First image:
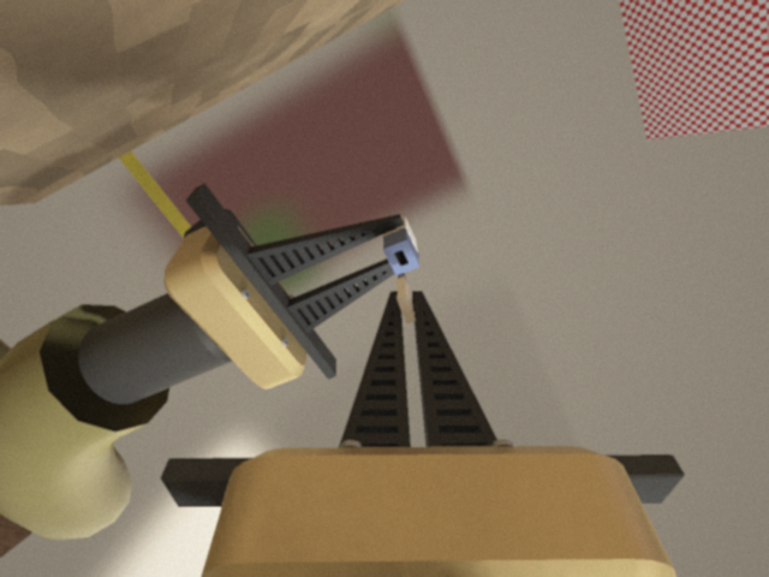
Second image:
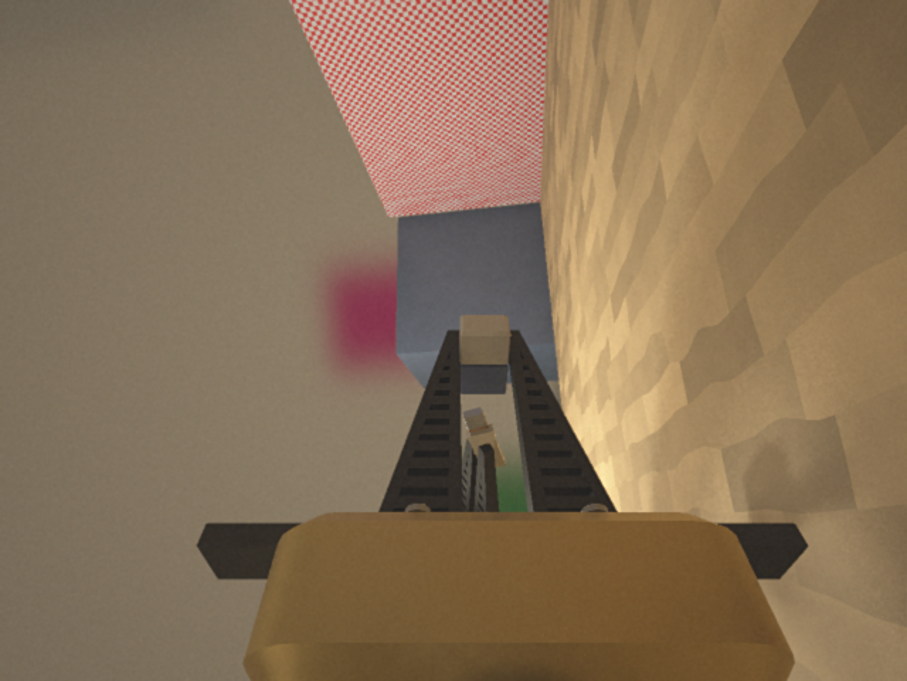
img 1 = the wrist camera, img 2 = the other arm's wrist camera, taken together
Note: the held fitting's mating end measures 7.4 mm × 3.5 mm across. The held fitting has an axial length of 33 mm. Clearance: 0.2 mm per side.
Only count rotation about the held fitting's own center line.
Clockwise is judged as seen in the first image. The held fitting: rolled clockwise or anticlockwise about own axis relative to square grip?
Anticlockwise
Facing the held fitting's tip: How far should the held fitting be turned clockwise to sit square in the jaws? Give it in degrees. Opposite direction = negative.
-20
